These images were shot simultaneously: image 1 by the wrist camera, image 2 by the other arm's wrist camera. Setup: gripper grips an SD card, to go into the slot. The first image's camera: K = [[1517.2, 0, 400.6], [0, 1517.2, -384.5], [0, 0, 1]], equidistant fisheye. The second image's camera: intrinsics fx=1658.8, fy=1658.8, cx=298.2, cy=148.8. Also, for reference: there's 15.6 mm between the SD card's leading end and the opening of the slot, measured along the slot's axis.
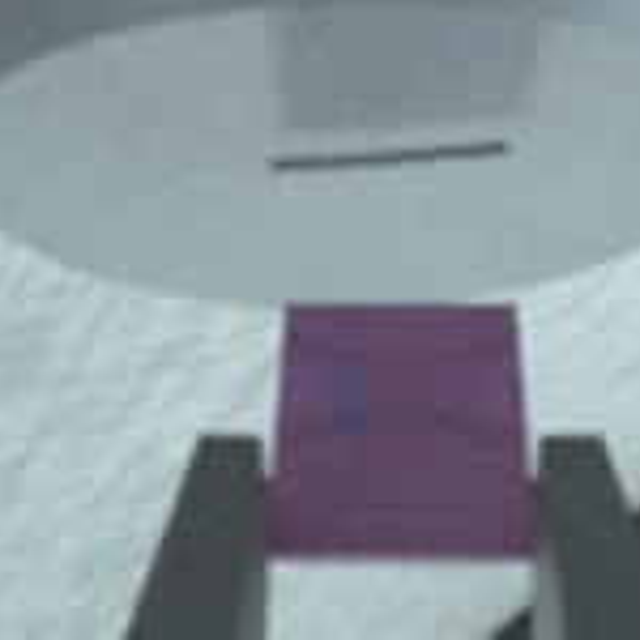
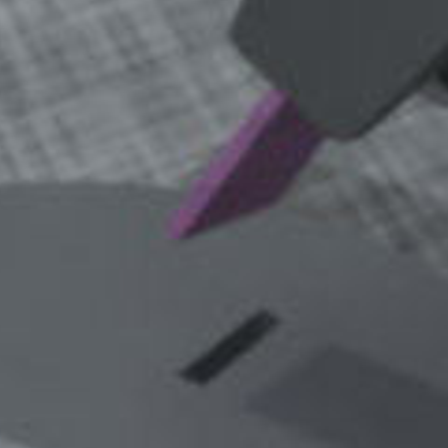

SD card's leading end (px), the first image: (401, 308)
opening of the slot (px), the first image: (387, 157)
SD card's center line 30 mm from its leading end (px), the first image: (401, 543)
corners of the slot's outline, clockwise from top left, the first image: (264, 159), (508, 140), (509, 154), (270, 172)
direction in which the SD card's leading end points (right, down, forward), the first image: [0.00, -0.36, 0.93]
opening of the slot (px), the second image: (234, 344)
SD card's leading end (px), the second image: (222, 217)
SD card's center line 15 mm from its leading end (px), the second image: (290, 127)
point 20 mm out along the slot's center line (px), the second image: (263, 194)
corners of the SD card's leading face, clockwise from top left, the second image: (163, 230), (263, 194), (274, 205), (176, 243)
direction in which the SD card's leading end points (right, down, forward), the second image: [-0.55, 0.72, 0.41]
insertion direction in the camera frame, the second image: [-0.18, 0.94, 0.30]
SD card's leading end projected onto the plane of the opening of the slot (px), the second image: (201, 334)
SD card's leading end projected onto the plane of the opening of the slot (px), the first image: (394, 173)
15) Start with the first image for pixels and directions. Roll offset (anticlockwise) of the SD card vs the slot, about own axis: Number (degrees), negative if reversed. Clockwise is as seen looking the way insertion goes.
-6
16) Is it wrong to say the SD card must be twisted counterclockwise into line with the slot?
No
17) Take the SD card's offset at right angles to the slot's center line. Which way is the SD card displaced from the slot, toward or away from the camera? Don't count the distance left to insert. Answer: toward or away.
away
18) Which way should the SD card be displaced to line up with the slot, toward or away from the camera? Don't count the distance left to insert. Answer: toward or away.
toward
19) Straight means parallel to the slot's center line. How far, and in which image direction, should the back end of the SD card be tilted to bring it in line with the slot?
2° to the right
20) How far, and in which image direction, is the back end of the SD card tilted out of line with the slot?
2° to the left
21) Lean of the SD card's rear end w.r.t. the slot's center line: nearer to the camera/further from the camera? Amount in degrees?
nearer, 26°
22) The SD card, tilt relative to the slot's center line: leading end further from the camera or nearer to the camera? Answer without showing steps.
further
